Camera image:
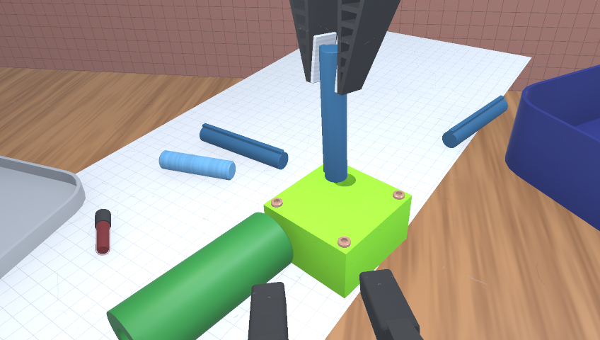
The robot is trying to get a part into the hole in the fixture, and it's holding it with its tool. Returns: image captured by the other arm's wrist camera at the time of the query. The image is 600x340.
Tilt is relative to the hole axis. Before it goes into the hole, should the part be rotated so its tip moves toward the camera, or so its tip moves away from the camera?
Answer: It should be rotated so its tip moves away from the camera.
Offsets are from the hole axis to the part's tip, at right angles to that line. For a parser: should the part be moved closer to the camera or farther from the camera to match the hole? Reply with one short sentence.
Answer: It should be moved closer to the camera.
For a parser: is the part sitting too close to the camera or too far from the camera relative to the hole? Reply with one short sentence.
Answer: It is too far from the camera.
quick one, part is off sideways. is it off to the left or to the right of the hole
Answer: to the left
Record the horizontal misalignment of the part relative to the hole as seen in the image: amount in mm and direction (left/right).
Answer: 5 mm left
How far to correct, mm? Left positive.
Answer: -5 mm
